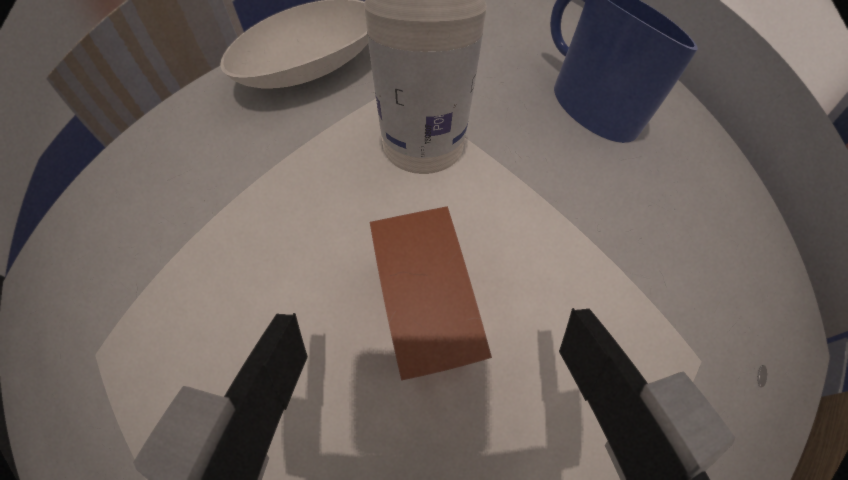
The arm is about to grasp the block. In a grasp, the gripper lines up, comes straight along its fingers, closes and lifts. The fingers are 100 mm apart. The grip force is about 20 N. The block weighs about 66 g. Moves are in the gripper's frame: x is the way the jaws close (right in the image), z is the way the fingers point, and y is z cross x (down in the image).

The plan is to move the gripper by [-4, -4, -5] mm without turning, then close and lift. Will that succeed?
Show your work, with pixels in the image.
Open fingertips: [283, 334] and [563, 331]
Their height above the table: 40 mm
Way in: clear.
The fingers overlap it by 10 mm from their tips.
Width at the pads: 31 mm
Once gripped, the pads press on it about 5° from head-on.
Weight: about 66 g
Center of mass: [425, 299]
The pads can hold that.
Answer: Yes.

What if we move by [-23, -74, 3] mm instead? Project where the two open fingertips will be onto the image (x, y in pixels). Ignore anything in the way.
[215, 134] and [532, 118]
